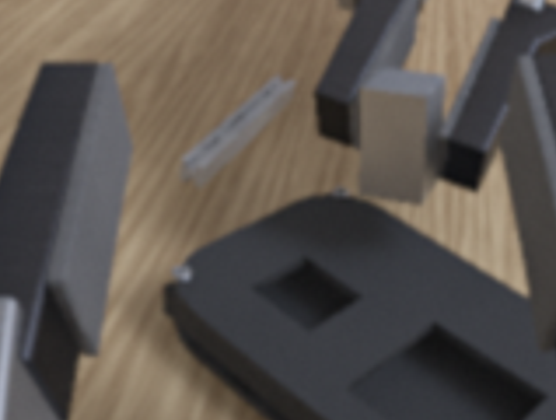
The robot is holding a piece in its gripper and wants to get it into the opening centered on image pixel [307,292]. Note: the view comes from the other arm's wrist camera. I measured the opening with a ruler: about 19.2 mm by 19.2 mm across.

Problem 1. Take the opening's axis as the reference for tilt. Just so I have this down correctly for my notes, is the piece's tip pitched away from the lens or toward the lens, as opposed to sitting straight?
Toward
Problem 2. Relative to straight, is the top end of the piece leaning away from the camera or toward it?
It leans 7 degrees away from the camera.
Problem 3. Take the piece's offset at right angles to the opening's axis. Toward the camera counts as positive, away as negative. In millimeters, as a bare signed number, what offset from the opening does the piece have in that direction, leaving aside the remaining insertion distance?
-24.5
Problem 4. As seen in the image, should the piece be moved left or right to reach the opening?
Left
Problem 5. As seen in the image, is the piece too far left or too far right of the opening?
Too far right
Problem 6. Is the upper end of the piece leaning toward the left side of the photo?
Yes
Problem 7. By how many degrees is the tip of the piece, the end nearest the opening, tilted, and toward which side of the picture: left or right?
10° to the right
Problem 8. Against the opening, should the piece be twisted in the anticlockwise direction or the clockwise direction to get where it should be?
clockwise
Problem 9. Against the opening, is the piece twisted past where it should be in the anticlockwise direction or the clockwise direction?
anticlockwise
